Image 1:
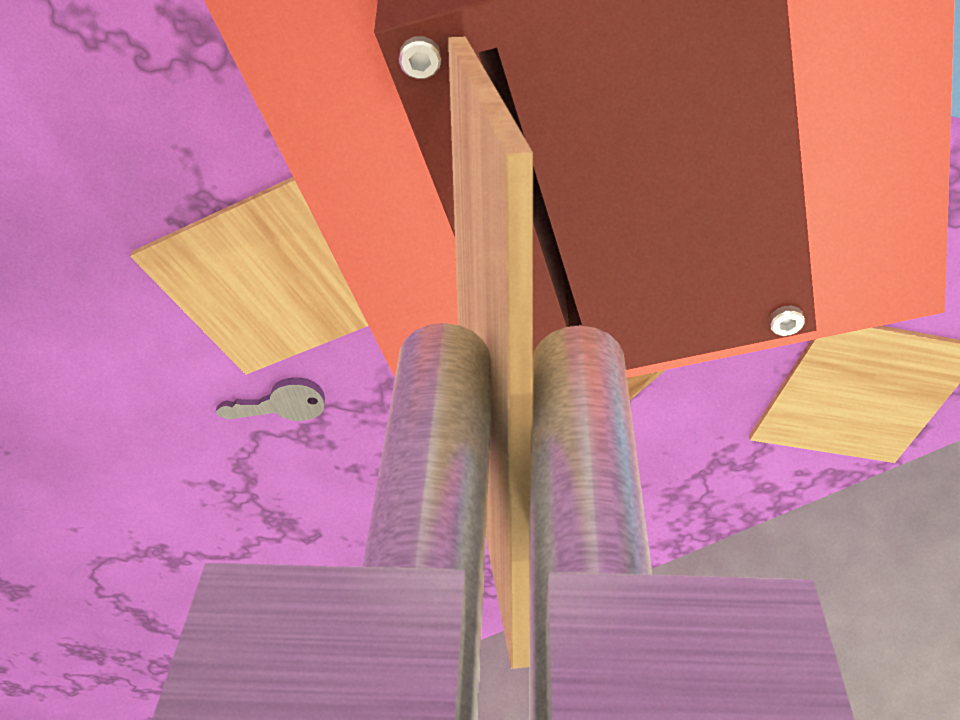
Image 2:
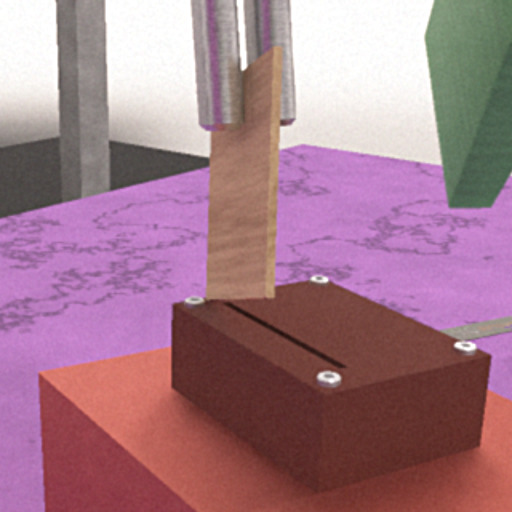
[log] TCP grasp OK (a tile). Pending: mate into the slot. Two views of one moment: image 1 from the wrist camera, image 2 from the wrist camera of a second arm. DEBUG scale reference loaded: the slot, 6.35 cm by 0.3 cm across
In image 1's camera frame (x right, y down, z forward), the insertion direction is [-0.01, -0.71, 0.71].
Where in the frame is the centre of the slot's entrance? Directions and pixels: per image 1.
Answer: (538, 210)
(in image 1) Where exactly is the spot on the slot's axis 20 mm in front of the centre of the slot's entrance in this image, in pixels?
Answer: (544, 287)
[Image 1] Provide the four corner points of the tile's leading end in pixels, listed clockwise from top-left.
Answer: (448, 38), (465, 37), (475, 403), (460, 404)
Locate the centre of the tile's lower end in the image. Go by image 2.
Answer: (236, 299)
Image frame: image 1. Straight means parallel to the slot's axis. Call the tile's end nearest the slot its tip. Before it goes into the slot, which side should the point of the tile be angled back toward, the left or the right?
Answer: It should be angled back toward the right.
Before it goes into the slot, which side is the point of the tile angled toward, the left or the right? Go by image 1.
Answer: It's angled toward the left.
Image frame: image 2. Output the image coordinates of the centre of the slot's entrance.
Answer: (279, 332)
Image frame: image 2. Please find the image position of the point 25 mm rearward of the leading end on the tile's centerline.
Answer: (239, 214)
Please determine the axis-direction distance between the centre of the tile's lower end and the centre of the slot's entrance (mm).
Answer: 10.4
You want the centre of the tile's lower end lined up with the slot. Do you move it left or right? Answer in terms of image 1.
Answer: right
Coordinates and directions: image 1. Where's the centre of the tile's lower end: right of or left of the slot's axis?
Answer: left
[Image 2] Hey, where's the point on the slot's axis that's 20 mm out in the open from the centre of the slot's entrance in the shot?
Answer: (282, 268)
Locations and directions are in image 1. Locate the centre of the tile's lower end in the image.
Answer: (462, 235)
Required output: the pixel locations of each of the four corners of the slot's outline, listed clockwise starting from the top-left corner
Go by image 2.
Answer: (221, 303), (229, 301), (348, 366), (339, 368)
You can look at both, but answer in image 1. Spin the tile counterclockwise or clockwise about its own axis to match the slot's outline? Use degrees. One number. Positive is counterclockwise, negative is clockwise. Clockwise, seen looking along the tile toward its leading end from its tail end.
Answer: 16
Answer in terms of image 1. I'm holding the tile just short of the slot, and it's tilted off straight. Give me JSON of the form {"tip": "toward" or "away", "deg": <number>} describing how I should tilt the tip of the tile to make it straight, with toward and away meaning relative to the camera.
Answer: {"tip": "toward", "deg": 19}
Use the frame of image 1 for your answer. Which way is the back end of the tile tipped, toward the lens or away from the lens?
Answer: Toward the lens
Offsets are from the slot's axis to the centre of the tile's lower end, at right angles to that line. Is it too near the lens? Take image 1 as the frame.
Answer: Yes
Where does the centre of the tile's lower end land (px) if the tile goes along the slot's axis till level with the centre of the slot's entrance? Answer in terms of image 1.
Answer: (462, 197)
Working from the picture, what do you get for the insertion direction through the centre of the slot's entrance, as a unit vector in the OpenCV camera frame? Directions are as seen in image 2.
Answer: [-0.02, 0.92, 0.39]
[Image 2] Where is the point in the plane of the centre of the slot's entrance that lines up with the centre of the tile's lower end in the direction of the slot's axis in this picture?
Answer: (235, 332)
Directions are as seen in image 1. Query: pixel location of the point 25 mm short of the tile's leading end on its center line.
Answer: (479, 294)
